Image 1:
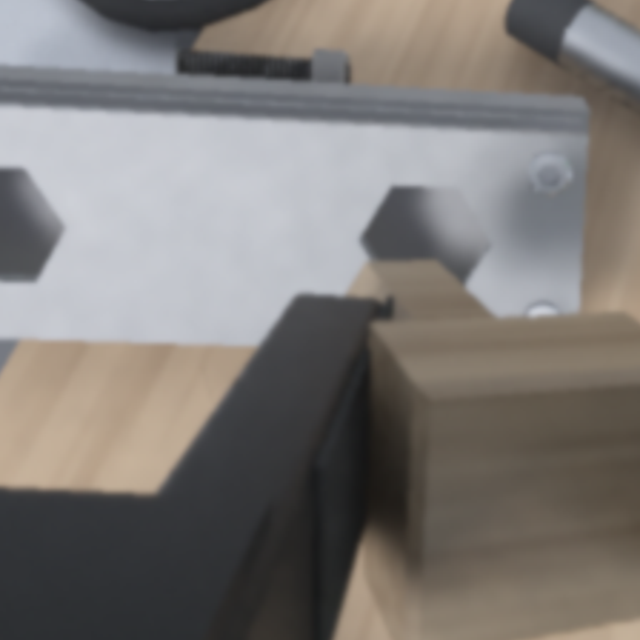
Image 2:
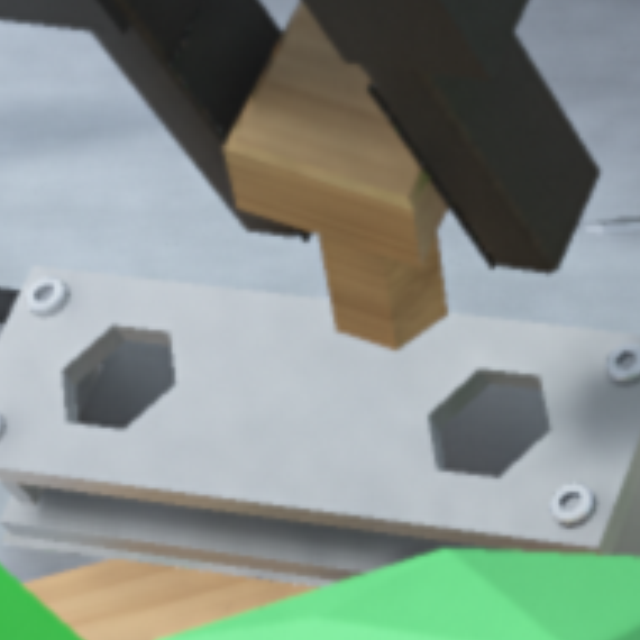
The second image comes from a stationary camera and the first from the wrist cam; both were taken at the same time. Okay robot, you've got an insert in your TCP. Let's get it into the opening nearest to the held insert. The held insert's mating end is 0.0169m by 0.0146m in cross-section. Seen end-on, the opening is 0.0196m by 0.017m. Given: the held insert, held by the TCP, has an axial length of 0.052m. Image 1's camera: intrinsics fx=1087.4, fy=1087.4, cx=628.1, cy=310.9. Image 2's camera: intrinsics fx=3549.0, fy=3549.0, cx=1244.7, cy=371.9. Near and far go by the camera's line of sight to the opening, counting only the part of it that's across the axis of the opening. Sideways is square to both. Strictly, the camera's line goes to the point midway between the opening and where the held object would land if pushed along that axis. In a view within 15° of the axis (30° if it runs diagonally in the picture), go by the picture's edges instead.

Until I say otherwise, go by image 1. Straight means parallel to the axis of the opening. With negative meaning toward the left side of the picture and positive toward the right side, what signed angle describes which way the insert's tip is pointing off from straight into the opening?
-20.2°
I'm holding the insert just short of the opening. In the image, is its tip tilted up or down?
Up
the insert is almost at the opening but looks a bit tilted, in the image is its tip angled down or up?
its tip is angled up.
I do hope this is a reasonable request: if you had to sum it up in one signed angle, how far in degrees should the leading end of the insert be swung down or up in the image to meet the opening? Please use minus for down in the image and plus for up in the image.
-2.0°
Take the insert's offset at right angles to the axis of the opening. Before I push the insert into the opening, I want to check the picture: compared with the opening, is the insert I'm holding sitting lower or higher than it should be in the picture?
lower
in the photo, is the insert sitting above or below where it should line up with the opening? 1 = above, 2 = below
2
